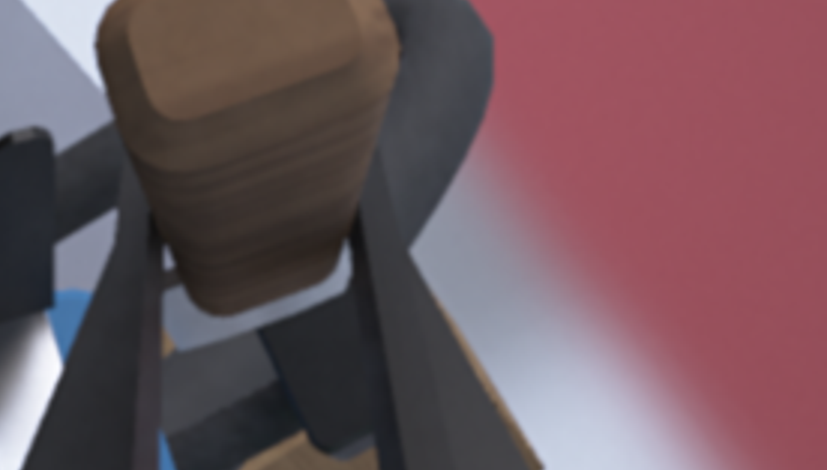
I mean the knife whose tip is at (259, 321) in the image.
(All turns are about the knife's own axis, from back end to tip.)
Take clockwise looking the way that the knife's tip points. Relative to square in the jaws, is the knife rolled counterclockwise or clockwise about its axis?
counterclockwise
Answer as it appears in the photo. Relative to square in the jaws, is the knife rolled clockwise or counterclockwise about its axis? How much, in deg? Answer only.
counterclockwise, 17 degrees
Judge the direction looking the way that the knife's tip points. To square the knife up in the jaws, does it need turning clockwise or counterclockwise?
clockwise
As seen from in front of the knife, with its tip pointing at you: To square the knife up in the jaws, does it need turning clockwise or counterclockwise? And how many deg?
counterclockwise, 17 degrees
